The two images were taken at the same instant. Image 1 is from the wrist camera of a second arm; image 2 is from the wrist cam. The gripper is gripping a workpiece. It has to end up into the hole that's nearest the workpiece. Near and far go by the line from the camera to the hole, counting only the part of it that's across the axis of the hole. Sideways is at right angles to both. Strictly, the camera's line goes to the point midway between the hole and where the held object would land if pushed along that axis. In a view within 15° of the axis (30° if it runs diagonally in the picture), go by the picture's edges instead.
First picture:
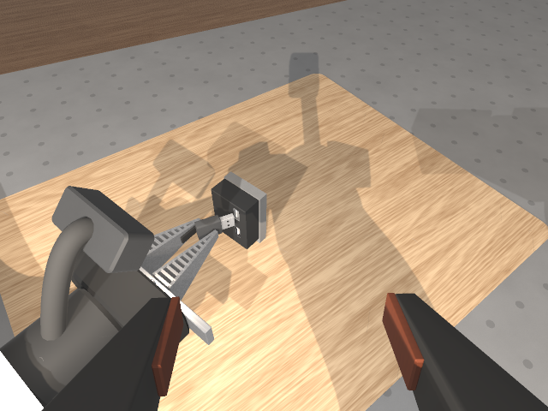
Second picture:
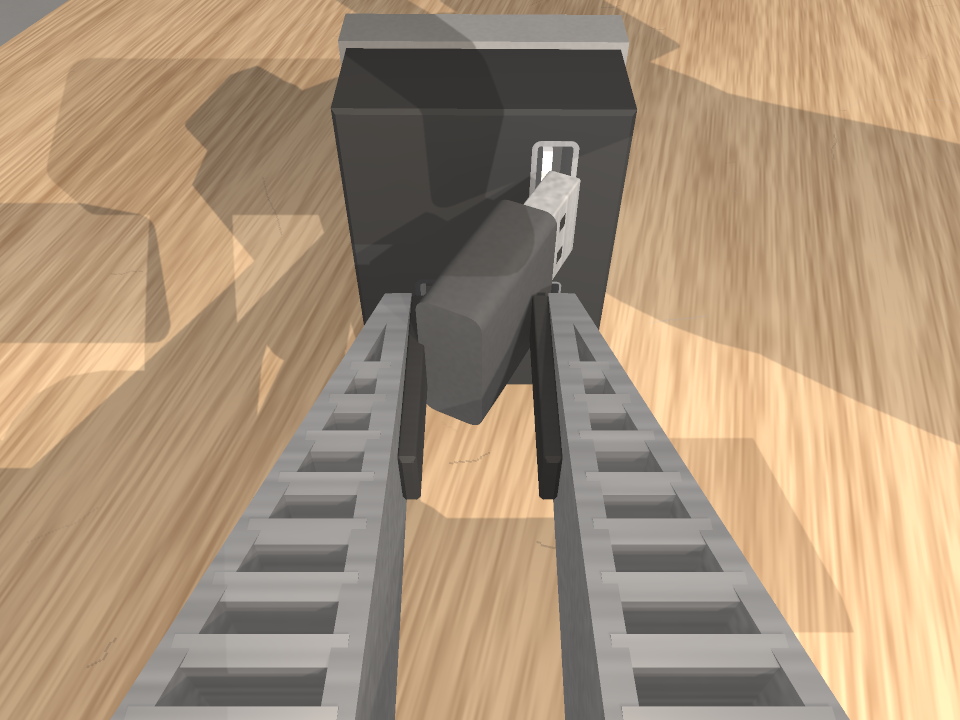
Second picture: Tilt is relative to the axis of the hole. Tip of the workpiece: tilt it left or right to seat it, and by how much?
Left by 26.3°
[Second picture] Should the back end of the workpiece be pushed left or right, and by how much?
Right, 26.3°
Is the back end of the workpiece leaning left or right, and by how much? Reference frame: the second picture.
Left, 26.3°
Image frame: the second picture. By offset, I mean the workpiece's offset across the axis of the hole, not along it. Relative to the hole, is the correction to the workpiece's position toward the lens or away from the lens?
Toward the lens
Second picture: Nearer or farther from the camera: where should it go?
nearer
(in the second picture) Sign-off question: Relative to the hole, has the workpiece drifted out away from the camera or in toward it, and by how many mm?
Out away from the camera, 1.2 mm
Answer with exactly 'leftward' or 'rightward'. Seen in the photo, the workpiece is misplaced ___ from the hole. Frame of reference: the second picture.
rightward
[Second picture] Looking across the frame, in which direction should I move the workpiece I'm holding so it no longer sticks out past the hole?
To the left.
